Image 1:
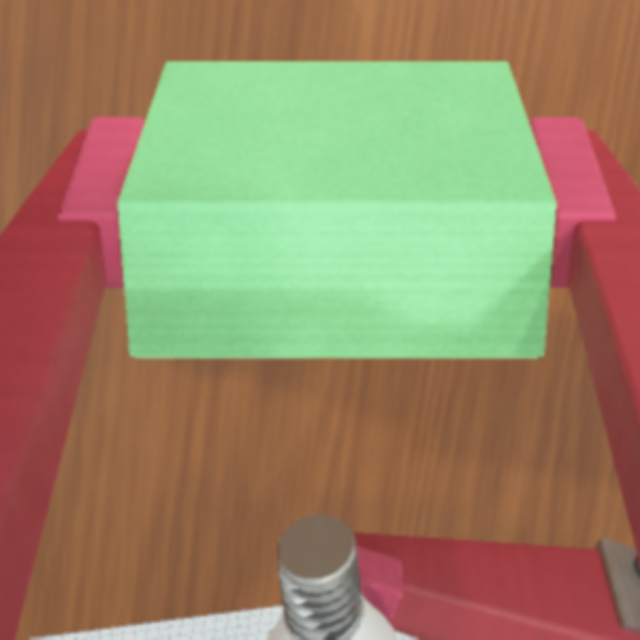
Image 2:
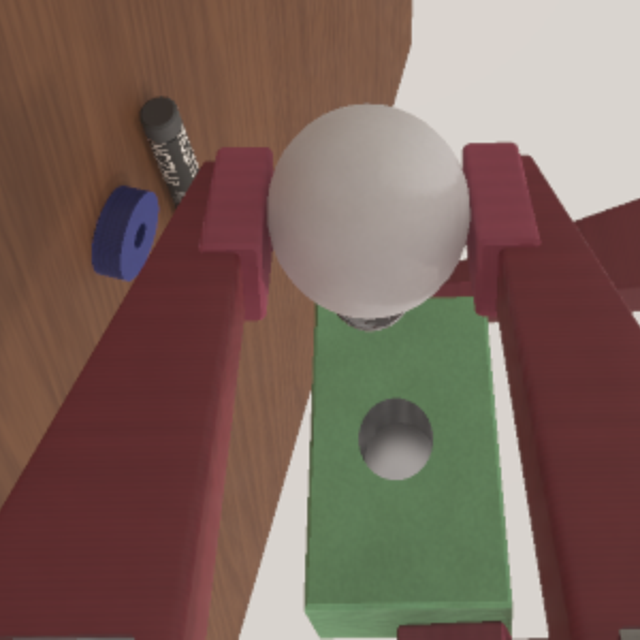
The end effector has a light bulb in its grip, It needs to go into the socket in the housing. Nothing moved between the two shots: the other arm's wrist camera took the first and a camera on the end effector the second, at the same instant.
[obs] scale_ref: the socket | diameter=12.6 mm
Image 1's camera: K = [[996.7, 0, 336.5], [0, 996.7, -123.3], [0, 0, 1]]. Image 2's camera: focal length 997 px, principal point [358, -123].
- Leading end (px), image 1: [316, 545]
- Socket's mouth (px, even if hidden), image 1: [338, 261]
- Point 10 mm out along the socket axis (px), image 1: [338, 324]
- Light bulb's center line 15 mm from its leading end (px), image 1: [325, 628]
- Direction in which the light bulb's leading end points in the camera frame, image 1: [-0.09, -0.97, -0.22]
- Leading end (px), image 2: [370, 288]
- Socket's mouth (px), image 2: [395, 437]
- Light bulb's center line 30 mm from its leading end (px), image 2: [368, 194]
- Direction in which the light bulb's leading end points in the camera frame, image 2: [0.02, 0.67, 0.75]
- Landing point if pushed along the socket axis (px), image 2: [395, 417]
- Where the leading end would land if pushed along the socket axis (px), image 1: [313, 261]
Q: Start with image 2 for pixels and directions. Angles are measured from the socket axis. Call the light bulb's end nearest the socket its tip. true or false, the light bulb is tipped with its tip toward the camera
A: false
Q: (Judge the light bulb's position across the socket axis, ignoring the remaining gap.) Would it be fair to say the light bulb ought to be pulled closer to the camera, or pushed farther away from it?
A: pulled
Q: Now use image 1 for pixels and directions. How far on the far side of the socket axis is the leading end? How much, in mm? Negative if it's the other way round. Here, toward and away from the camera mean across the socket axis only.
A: 0.1
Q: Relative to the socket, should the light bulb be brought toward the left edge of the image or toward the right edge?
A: It should be brought toward the right edge.
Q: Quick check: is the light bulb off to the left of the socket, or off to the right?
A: It's off to the left.
